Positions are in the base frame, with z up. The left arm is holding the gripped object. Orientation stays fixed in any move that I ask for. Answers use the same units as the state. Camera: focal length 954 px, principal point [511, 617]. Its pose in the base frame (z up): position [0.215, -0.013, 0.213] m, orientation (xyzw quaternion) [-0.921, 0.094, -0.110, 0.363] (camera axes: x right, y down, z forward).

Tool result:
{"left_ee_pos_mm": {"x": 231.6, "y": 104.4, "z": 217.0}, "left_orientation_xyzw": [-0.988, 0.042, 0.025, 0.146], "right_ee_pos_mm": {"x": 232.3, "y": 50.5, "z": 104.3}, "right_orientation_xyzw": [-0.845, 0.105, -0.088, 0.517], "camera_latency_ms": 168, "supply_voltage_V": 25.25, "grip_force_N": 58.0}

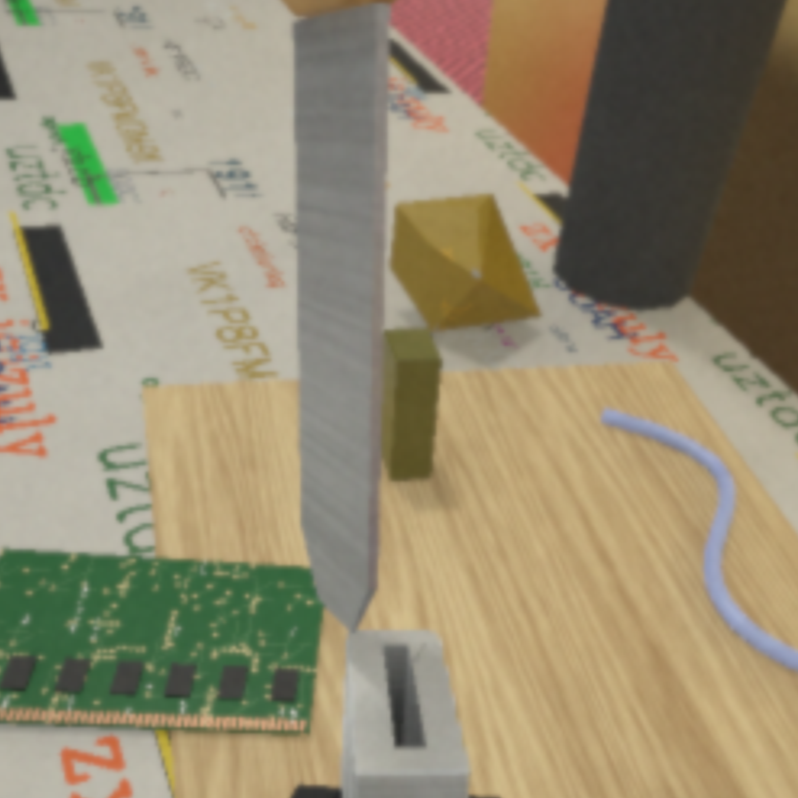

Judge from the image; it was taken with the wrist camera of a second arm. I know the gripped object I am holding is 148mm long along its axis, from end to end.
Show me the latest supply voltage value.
25.25 V

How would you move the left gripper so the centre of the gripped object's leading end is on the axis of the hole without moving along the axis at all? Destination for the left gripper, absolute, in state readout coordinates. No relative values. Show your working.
Now at {"x": 231.6, "y": 104.4, "z": 217.0}
Move by {"x": 6.4, "y": -10.8, "z": 3.4}
x: 231.6 + 6.4 = 238.0
y: 104.4 - 10.8 = 93.6
z: 217.0 + 3.4 = 220.4
=> {"x": 238.0, "y": 93.6, "z": 220.4}
